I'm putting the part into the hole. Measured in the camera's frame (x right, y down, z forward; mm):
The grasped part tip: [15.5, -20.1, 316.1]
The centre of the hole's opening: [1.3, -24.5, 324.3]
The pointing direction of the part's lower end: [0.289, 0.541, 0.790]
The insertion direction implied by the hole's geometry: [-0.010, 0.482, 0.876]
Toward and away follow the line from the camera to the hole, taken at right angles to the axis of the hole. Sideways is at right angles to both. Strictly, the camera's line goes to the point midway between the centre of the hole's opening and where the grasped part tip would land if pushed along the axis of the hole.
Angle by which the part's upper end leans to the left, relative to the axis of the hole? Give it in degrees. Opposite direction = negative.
17.6

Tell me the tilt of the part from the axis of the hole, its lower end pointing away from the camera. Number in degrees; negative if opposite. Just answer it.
-4.5

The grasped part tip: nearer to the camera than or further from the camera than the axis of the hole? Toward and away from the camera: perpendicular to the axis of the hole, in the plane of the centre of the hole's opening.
Nearer

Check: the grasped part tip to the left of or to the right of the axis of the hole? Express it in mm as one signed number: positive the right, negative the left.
15
